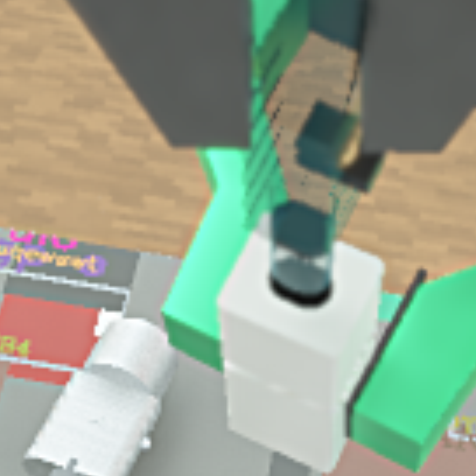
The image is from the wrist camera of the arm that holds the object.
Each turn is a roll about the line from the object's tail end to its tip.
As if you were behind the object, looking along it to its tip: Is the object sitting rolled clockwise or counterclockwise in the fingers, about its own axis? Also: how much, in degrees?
Clockwise, 24 degrees
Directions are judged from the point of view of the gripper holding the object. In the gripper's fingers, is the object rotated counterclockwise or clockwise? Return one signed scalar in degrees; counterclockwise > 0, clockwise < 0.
-24
